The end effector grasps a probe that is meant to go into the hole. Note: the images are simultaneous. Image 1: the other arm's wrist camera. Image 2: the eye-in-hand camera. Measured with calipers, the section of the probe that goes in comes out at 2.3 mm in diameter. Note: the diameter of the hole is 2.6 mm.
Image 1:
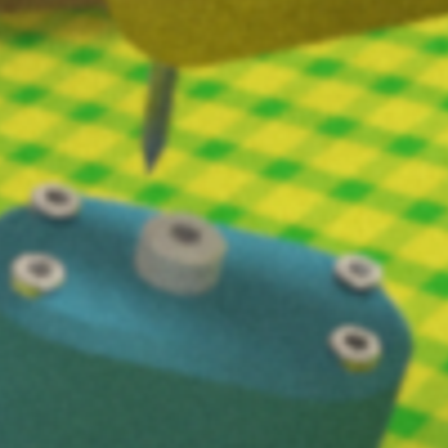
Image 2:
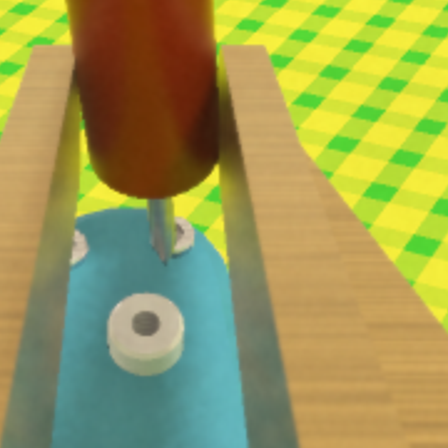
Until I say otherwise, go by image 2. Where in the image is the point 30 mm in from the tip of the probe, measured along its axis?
[142, 30]

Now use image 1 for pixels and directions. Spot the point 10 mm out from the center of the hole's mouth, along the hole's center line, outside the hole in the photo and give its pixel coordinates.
[214, 131]

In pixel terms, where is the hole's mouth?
[185, 234]

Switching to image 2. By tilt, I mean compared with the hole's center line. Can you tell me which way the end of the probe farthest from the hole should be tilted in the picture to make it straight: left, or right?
Right

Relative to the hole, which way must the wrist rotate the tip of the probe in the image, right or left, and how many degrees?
Left, 4 degrees

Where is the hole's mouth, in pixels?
[145, 323]

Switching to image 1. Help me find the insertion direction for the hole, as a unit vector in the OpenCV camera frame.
[-0.28, 0.82, 0.50]

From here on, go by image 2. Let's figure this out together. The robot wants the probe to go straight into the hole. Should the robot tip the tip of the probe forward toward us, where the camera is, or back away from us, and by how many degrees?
Back away from us, 5 degrees.

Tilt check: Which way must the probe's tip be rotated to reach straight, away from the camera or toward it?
The tip must be rotated 5° away from the camera.

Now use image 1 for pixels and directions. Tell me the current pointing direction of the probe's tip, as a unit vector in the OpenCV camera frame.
[-0.19, 0.81, 0.56]

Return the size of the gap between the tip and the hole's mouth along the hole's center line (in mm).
3 mm

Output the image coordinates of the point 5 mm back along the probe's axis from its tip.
[156, 123]

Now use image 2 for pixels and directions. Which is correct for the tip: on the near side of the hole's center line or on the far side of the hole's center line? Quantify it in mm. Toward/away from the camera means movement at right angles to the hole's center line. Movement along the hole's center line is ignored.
far side, 4 mm

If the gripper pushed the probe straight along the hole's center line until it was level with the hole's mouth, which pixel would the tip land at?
[165, 282]

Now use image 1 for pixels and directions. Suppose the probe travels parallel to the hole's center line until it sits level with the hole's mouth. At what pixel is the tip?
[140, 206]

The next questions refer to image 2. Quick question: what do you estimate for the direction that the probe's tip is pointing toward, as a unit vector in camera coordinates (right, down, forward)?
[0.07, 0.66, 0.74]

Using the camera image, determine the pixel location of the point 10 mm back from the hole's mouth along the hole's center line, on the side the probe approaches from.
[145, 265]

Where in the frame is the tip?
[166, 264]

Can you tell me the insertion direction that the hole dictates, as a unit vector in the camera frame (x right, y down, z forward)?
[0.00, 0.60, 0.80]

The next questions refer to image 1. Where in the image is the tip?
[148, 174]

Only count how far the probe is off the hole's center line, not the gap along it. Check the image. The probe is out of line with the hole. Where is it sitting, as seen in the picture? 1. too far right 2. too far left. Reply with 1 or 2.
2

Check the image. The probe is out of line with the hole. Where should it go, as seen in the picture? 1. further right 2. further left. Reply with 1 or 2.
1
